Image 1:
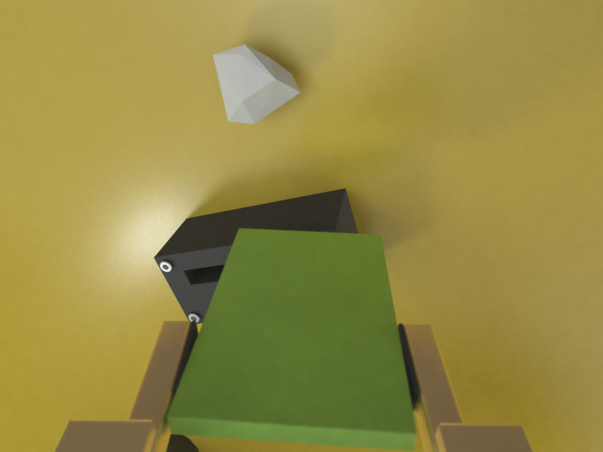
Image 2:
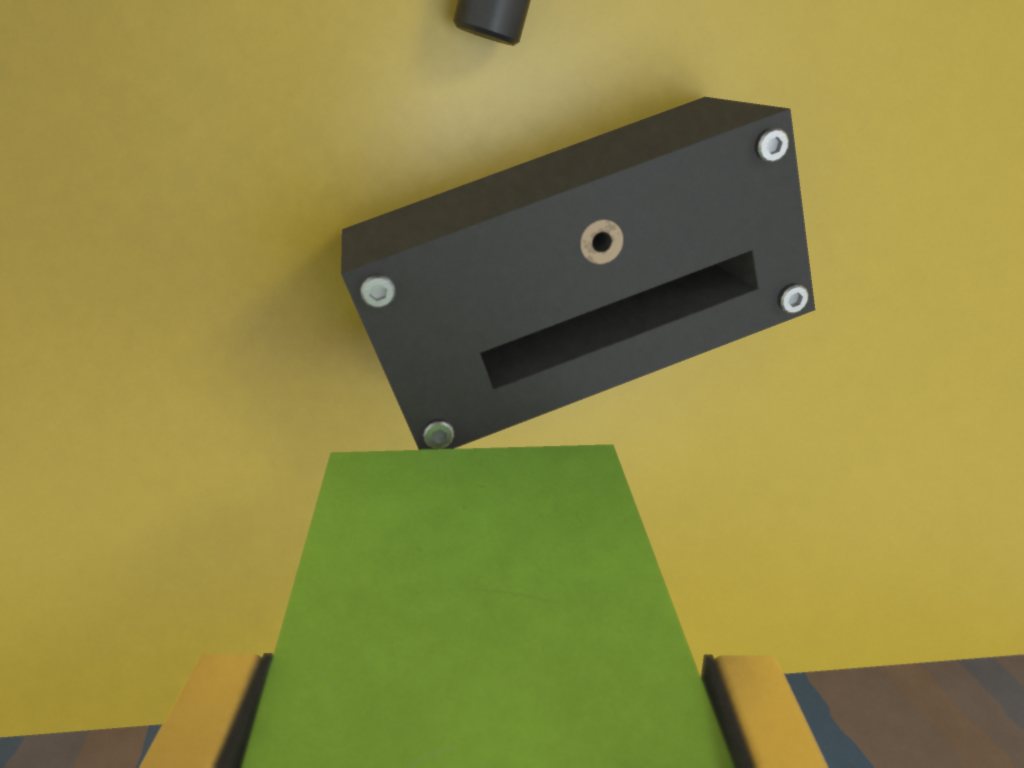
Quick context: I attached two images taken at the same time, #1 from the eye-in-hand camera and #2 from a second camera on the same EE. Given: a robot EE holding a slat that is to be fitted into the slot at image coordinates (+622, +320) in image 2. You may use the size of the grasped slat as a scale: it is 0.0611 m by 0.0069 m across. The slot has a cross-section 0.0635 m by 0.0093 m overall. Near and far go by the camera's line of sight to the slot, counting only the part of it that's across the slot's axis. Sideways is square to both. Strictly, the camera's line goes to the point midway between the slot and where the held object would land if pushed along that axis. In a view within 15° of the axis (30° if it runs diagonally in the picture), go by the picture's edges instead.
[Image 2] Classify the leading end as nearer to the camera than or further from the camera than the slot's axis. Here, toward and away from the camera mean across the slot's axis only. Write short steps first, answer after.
Image 2: leading end at (473, 461), slot at (622, 320)
Image 1: leading end at (309, 238), slot at (242, 270)
Let g be the gap along the axis, d the offset away from image 2's camera, and s the offset to the right in image 2
s ≈ -43.6 mm
In image 2 it looks -1.0 mm out along the axis: 0.47 g + 0.85 d + 0.25 s = -1.0
In image 1 it looks -25.3 mm out along the axis: 0.67 g - 0.44 d + 0.6 s = -25.3
Solving: g = 6.6 mm, d = 8.0 mm
So: Further

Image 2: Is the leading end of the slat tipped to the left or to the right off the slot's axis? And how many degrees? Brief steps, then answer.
Leading end at (473, 461)
50 mm back along its center line: (481, 632)
If it were straight, that would be at (523, 620)
The difference has a component of 41.2 px to the left
At about 6.28 px/mm, that's 41.2 / 6.28 = 6.6 mm
Its rear end leans asin(6.6 / 50) = 8° that way, so its leading end points to the right
So: Right, 8°

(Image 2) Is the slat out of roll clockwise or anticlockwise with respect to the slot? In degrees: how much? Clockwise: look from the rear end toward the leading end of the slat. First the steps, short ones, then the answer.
Across its leading end, its midline runs from (332, 465) to (612, 457)
Matched to the slot, that would run from (343, 501) to (608, 420)
So it's rolled about 18° clockwise
So: Clockwise, 18°
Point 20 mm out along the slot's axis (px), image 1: (228, 296)
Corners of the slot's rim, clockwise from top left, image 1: (183, 270), (299, 253), (305, 269), (190, 284)
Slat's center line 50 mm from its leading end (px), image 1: (301, 315)
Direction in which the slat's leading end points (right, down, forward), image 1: [0.07, -0.50, 0.87]
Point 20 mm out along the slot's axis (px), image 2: (656, 354)
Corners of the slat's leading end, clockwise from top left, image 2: (330, 451), (613, 443), (610, 470), (333, 479)
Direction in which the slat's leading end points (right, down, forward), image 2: [-0.07, -0.45, 0.89]
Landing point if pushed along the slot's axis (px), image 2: (469, 446)
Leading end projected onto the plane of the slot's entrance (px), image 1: (311, 230)

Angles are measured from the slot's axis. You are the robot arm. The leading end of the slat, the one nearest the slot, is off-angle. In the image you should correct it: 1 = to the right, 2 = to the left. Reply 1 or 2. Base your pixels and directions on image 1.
1

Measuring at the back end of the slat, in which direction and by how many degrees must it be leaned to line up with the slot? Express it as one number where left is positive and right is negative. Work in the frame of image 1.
+6°
